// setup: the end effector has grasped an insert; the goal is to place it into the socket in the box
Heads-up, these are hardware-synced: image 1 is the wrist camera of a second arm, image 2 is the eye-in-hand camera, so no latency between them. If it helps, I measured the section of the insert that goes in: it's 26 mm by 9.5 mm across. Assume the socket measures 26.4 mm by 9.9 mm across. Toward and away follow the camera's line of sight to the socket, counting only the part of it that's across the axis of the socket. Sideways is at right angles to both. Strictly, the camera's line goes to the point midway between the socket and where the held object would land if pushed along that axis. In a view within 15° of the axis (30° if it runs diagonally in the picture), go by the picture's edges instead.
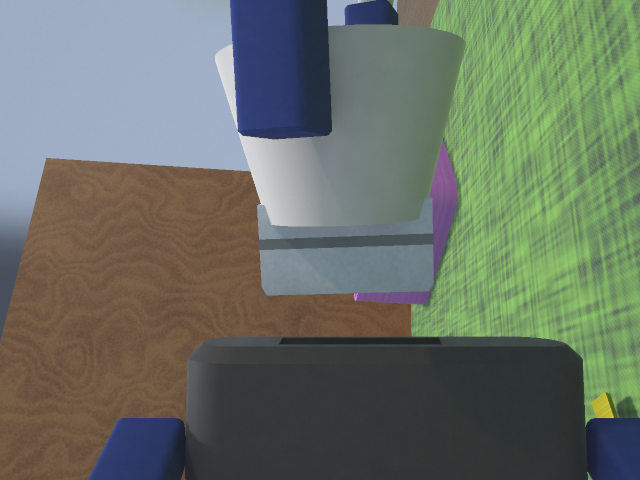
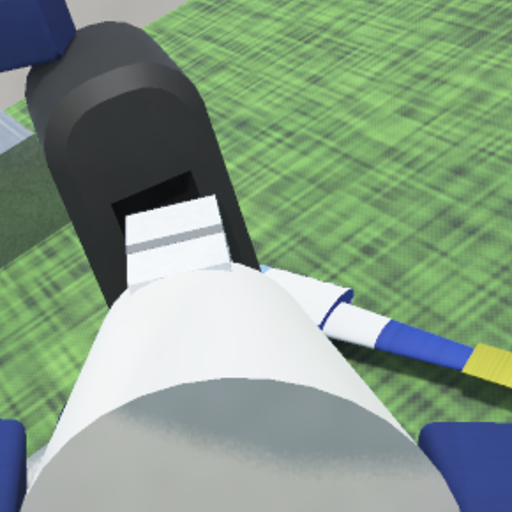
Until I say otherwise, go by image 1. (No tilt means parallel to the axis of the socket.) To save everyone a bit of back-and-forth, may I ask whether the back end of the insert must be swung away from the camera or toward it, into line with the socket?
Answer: Away
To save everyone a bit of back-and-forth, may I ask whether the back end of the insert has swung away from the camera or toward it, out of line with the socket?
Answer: Toward
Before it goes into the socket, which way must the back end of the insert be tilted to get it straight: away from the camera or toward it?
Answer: The back end must be tilted 12.0° away from the camera.
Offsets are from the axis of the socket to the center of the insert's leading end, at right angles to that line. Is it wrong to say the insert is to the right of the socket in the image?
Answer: Yes
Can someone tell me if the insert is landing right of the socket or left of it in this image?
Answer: It's landing left of it.
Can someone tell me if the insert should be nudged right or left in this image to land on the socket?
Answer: It should be nudged right.
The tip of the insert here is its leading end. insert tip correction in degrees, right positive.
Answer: -1.7
